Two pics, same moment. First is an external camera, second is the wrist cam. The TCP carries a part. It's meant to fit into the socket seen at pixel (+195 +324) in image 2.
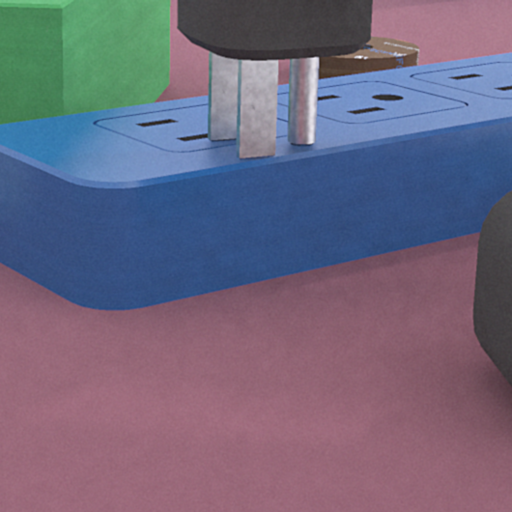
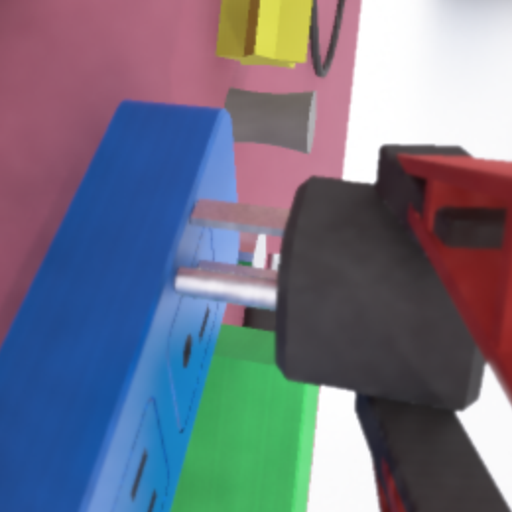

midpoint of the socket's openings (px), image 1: (201, 126)
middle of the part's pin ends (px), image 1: (269, 146)
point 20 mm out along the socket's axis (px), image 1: (202, 12)
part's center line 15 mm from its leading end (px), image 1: (271, 57)
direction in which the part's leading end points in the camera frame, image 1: [0.00, 0.94, 0.33]
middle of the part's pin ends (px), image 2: (186, 259)
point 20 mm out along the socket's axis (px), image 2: (306, 342)
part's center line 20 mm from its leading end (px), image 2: (306, 276)
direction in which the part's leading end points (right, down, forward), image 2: [-0.95, -0.10, 0.30]
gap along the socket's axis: 0.2 mm
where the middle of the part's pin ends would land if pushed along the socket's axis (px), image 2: (185, 259)
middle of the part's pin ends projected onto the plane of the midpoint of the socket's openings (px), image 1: (269, 147)
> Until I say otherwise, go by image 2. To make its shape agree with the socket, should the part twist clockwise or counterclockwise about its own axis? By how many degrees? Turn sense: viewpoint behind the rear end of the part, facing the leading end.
counterclockwise, 14°
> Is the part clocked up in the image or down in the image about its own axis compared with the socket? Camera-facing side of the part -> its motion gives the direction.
up
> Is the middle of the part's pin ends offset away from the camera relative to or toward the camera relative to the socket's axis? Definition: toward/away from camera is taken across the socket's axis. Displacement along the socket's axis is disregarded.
toward
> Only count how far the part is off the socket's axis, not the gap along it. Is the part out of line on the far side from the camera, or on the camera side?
On the camera side, 15.2 mm.
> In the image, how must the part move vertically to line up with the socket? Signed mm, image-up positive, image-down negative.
-10.8 mm
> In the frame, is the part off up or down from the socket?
up
